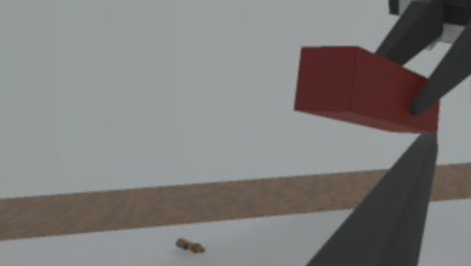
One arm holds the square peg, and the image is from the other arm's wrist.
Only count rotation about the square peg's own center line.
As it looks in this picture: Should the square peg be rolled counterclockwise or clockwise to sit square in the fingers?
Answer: Clockwise
